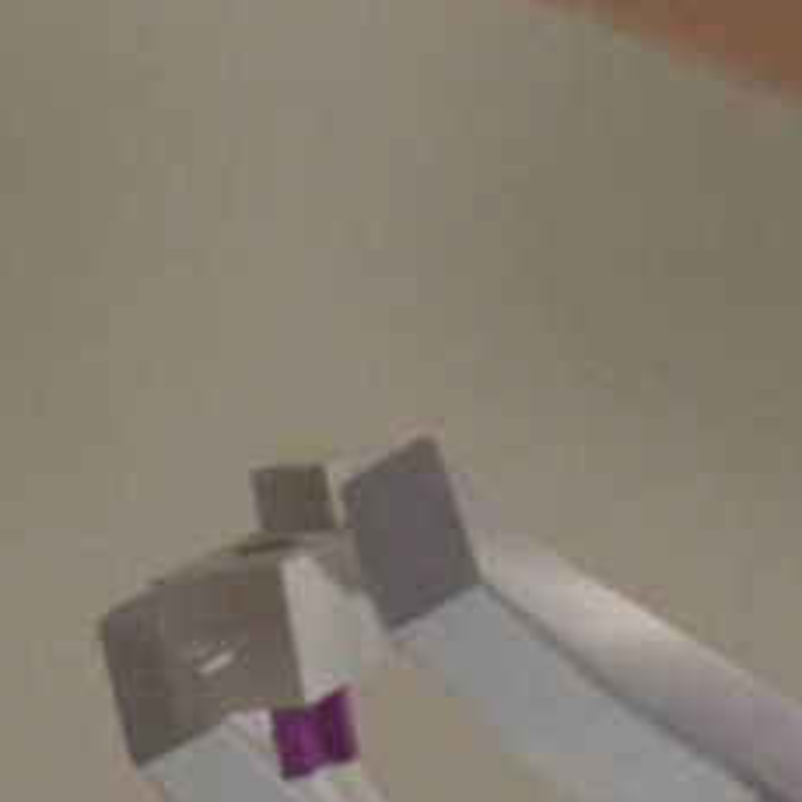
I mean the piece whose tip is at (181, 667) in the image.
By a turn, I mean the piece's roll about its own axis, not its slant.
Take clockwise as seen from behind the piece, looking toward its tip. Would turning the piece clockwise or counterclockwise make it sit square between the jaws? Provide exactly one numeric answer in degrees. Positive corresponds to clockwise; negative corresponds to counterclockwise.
20
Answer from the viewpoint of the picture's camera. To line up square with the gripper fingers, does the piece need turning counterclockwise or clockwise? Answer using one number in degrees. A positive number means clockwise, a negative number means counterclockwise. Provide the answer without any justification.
-20
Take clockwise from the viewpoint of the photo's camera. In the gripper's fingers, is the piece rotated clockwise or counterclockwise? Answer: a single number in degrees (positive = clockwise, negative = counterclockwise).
20
